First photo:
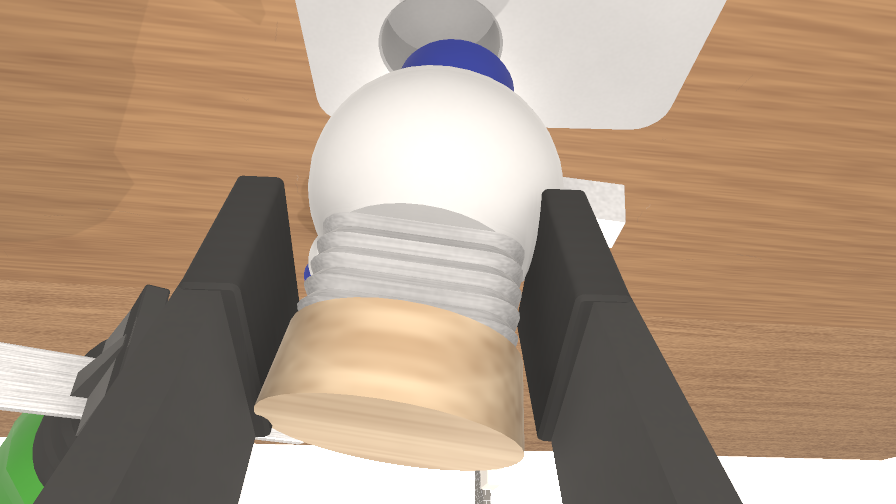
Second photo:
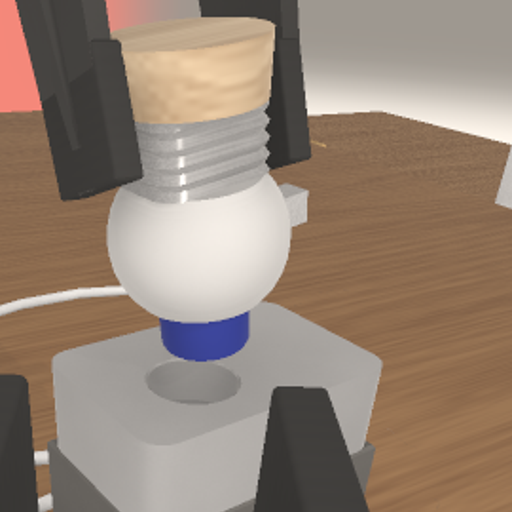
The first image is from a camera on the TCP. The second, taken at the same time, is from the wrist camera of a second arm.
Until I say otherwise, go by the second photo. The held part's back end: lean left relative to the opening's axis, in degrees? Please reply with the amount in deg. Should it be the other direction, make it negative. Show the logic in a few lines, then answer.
Tip at x=205, y=339
50 mm back along its center line: x=190, y=123
If it were straight, that would be at x=219, y=119
The difference has a component of 28.5 px left
At about 4.83 px/mm, that's 28.5 / 4.83 = 5.9 mm
Its back end leans asin(5.9 / 50) = 7° that way, so its tip points right
Answer: 7
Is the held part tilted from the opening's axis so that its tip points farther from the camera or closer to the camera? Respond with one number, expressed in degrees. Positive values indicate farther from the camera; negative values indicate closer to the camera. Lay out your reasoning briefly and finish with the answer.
If it were straight, the held part would be seen about 65° from end-on
It's seen about 60° from end-on
Its back end leans 65 - 60 = 5° closer to the camera, so its tip points farther from the camera
Answer: 5
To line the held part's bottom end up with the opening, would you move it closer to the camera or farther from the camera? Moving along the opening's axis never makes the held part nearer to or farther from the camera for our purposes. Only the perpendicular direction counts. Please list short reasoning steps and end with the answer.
The second photo: tip at x=205, y=339, opening at x=193, y=379
The first photo: tip at x=456, y=86, opening at x=440, y=47
Let g be the gap along the axis, d the offset away from the second photo's camera, and s the offset to the right in the second photo
s ≈ 2.6 mm
In the second photo it looks 10.2 mm out along the axis: 0.88 g + 0.48 d = 10.2
In the first photo it looks 6.8 mm out along the axis: 0.62 g - 0.6 d + 0.5 s = 6.8
Solving: g = 10.6 mm, d = 1.8 mm
Answer: Closer
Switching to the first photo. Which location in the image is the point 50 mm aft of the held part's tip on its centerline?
x=411, y=324
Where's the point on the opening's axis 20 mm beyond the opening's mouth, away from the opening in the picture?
x=440, y=120
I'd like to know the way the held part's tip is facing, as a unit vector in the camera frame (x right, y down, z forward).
[0.14, -0.84, 0.53]
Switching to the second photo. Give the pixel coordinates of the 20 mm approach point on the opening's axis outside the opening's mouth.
x=197, y=306
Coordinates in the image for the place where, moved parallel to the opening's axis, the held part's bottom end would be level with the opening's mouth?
x=203, y=376
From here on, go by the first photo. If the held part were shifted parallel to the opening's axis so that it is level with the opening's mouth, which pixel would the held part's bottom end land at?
x=456, y=48
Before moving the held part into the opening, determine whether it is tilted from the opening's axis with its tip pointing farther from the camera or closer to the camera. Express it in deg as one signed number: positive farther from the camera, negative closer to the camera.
1
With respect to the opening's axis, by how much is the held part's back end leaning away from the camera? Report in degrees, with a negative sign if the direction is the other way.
-1
